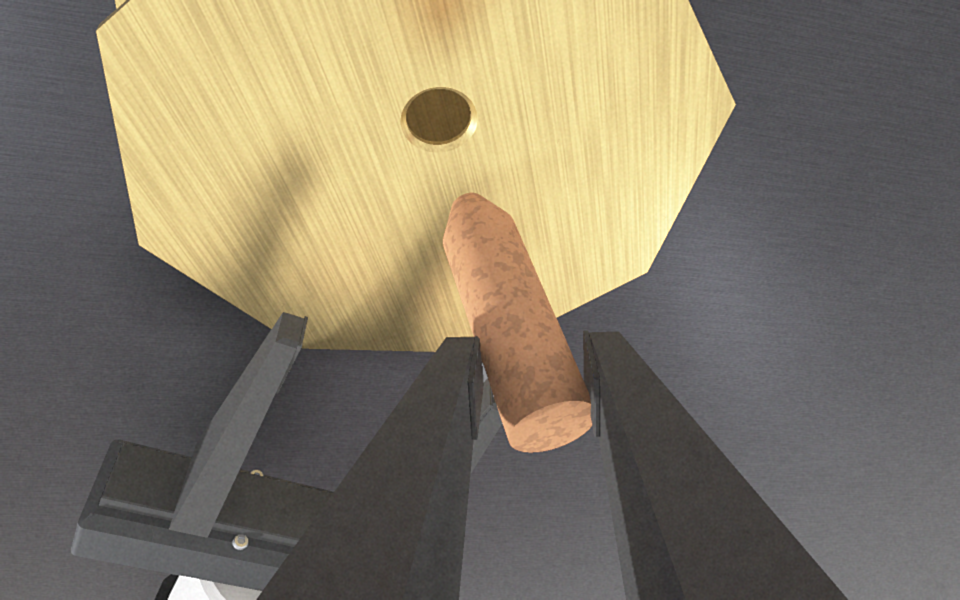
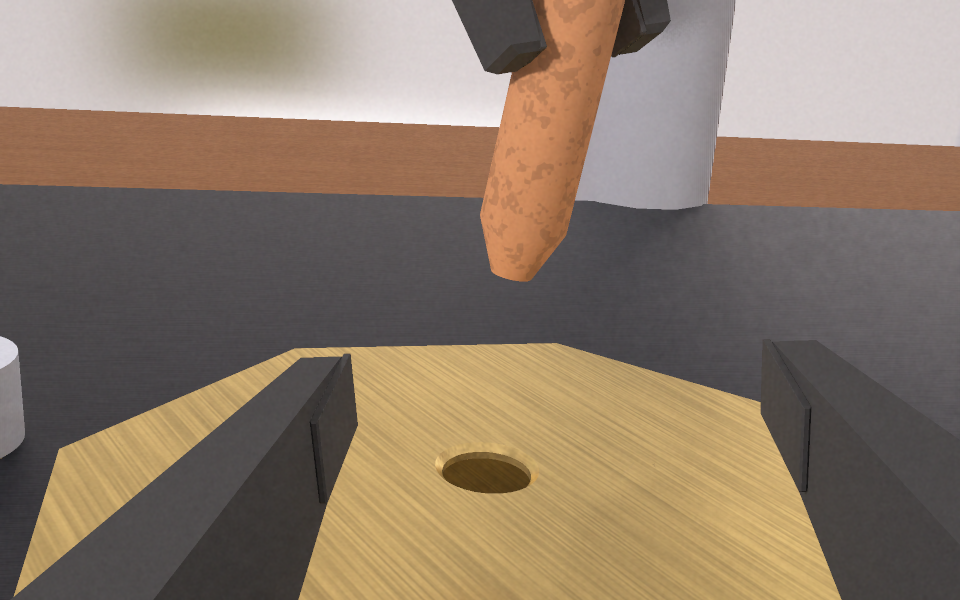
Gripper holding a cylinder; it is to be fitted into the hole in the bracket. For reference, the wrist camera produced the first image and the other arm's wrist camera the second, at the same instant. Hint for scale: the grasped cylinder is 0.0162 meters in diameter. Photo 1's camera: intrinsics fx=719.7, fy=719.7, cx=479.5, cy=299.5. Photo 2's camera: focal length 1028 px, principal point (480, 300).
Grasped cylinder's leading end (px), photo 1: (468, 205)
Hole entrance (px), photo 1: (439, 121)
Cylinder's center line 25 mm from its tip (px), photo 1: (499, 287)
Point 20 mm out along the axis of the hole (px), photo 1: (446, 168)
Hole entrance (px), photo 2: (487, 466)
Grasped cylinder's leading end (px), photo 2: (511, 274)
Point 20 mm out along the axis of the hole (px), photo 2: (495, 372)
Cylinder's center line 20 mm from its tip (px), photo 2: (536, 169)
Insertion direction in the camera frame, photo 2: [-0.07, 0.94, 0.33]
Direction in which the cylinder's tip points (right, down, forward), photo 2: [-0.21, 0.93, 0.29]
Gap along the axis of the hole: 3.79 cm
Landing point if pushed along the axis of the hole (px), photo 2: (495, 456)
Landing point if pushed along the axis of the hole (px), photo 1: (451, 108)
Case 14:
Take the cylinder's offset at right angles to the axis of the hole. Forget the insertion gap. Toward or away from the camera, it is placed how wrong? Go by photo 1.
Too much toward the camera
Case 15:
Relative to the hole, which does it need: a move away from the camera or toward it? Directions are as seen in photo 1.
away
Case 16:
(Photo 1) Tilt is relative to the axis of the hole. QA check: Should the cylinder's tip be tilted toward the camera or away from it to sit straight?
The tip should be tilted 2° away from the camera.
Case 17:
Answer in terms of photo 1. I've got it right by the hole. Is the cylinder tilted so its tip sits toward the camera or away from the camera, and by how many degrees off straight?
Tip toward the camera, 2°
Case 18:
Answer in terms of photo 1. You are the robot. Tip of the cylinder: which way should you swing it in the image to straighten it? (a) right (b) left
a
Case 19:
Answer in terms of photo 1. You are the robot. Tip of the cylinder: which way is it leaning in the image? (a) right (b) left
b
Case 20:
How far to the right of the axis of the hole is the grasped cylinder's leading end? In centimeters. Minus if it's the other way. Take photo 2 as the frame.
0.14
